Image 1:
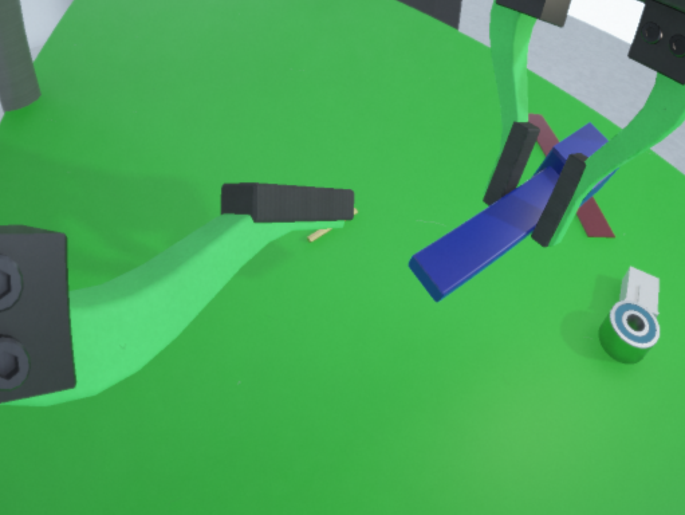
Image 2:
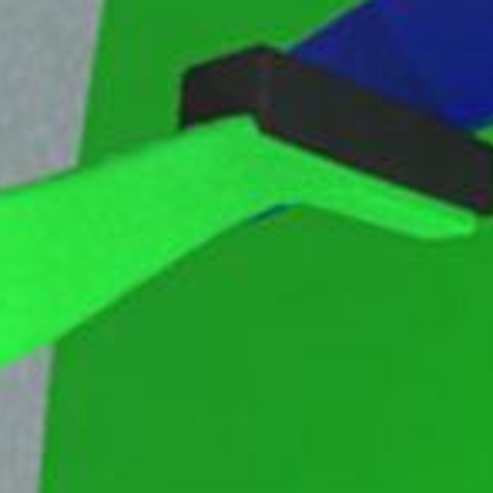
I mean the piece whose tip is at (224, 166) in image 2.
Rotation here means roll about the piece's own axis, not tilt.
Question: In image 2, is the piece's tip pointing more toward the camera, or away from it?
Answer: away
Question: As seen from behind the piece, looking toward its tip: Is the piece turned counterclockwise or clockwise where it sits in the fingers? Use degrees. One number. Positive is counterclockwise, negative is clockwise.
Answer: 18.3
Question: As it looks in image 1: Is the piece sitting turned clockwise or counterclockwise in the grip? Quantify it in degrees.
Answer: 18.3° clockwise
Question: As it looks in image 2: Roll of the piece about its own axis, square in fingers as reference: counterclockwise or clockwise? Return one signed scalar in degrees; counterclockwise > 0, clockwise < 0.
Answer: 18.3
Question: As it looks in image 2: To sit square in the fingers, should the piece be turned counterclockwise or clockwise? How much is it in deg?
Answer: 18.3° clockwise
